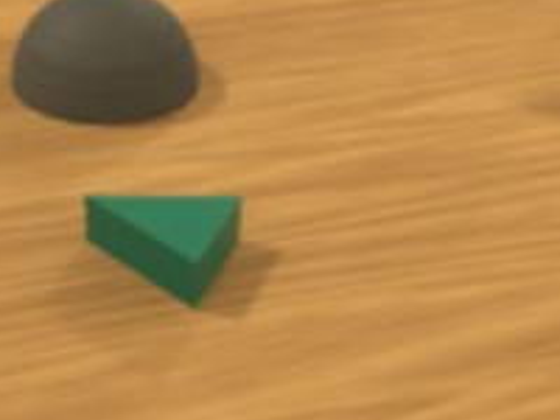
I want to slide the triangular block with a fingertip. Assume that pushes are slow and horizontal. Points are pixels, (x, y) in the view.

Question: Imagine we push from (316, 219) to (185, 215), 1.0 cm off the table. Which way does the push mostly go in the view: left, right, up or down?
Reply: left

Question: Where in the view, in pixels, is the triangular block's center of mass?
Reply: (173, 240)

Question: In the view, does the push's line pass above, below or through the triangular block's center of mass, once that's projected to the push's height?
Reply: Above it

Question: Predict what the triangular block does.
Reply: It slides, and turns counterclockwise by about 40° (seen from above).
